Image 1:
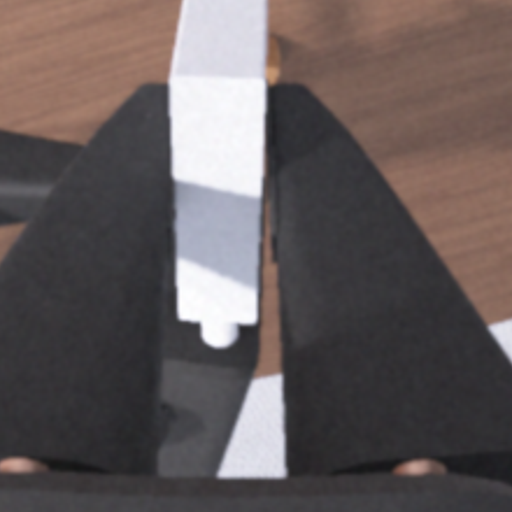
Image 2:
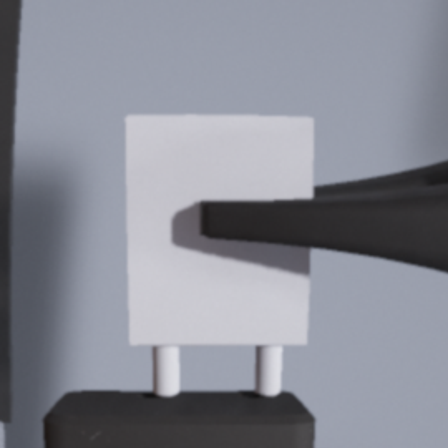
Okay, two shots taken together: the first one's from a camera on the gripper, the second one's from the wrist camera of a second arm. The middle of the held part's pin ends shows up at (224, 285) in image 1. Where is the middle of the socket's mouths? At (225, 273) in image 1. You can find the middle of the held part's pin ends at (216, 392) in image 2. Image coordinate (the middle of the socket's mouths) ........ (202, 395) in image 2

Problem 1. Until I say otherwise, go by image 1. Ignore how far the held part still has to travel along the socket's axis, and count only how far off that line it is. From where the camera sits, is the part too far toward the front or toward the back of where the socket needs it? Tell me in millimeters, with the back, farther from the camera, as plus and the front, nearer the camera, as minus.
-3.4 mm

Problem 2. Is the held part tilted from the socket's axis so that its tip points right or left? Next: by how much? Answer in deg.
9 degrees right

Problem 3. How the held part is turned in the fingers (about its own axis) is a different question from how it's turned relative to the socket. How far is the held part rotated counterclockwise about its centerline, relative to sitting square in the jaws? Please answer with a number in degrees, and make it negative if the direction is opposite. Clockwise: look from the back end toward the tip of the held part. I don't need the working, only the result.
-3
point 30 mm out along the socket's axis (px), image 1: (255, 161)
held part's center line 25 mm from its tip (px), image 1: (224, 190)
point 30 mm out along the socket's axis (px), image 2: (202, 267)
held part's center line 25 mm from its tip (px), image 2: (217, 288)
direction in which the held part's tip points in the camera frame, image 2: [0.00, 0.95, 0.32]
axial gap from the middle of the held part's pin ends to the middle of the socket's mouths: 0.6 mm
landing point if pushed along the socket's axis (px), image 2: (216, 395)
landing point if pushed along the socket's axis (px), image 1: (223, 287)

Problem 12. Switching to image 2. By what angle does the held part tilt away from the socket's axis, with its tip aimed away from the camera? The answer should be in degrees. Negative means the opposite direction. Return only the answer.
10
